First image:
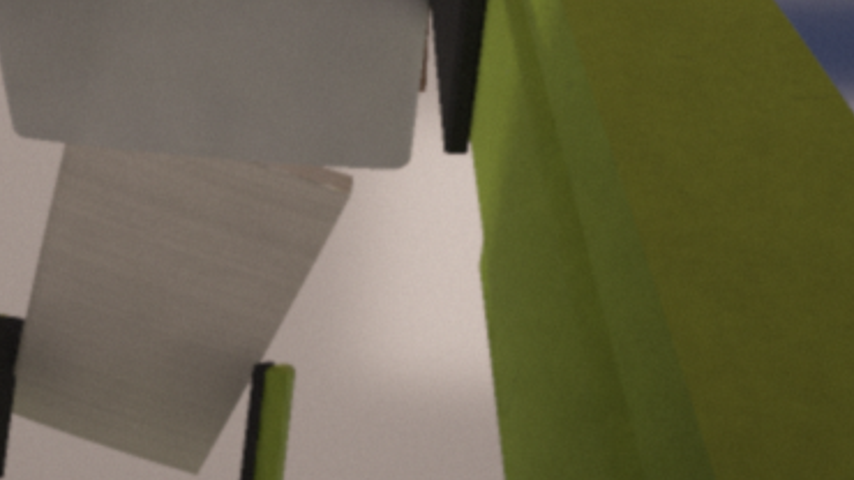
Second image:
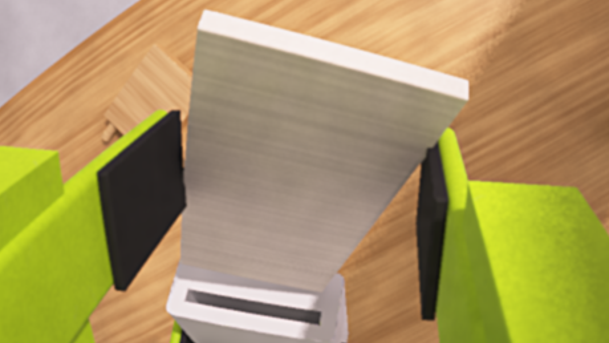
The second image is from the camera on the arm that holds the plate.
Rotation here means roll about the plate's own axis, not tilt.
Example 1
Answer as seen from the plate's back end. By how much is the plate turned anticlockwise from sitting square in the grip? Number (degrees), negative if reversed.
0

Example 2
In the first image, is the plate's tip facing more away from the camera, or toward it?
Toward
